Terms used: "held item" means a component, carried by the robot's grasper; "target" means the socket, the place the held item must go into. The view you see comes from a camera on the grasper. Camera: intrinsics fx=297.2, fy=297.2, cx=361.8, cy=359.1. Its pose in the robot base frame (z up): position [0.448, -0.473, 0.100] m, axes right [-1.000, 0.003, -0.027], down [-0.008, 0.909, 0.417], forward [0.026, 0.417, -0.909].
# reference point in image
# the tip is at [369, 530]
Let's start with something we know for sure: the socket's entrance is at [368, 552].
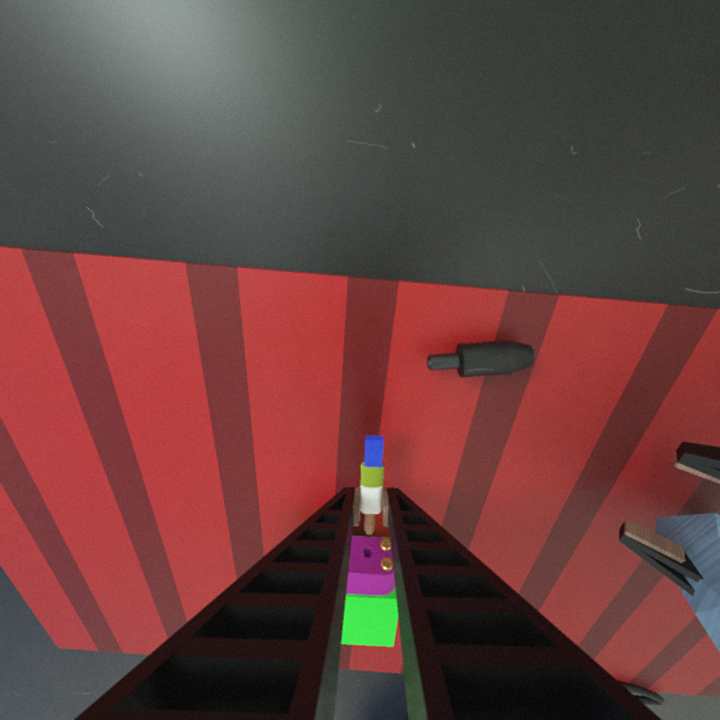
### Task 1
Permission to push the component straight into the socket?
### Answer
Yes. It's lined up and straight, so slide it straight in.
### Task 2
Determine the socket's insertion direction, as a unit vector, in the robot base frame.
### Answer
[0.04, 1.00, 0.00]
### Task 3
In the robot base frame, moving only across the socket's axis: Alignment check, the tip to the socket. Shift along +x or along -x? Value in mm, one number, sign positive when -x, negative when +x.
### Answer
+0.1
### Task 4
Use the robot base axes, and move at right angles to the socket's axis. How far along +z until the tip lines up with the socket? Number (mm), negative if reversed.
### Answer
0.0
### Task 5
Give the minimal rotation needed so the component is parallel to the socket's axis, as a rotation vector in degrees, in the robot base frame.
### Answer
[0, 0, 0]
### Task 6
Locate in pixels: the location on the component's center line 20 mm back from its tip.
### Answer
[371, 496]
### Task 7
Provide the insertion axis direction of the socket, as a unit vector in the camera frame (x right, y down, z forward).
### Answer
[-0.03, 0.91, 0.42]
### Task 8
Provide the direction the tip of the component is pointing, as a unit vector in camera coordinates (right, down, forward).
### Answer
[-0.03, 0.91, 0.42]
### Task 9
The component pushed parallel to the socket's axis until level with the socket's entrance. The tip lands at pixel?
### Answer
[367, 552]
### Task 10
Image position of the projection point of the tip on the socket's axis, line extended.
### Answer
[369, 530]
